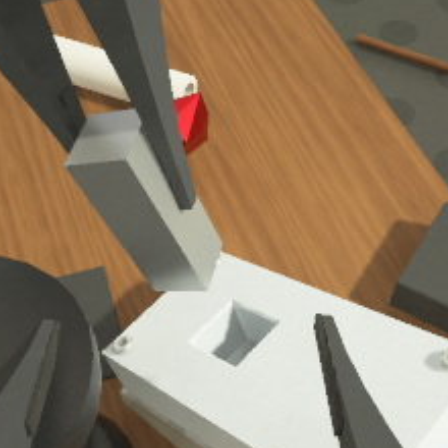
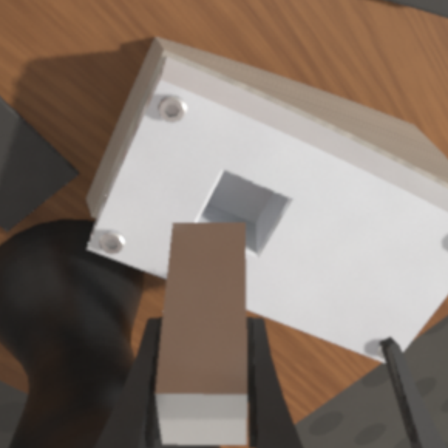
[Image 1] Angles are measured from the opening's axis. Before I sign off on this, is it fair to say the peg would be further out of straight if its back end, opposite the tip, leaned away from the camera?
No
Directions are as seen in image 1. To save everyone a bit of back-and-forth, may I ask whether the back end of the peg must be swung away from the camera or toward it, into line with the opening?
Away
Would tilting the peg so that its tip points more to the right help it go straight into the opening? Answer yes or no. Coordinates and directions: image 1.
no
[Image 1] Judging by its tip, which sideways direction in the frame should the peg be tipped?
Left
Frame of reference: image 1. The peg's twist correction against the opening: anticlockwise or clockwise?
The twist correction is clockwise.
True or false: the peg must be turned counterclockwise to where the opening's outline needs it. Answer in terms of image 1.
False
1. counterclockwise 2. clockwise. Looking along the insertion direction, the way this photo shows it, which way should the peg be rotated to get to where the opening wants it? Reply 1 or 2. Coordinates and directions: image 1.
2
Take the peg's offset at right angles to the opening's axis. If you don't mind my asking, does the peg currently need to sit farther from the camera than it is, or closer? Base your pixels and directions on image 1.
closer
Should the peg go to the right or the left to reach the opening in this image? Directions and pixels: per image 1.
The right
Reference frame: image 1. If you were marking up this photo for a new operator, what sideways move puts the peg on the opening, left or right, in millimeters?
Right, 4.3 mm
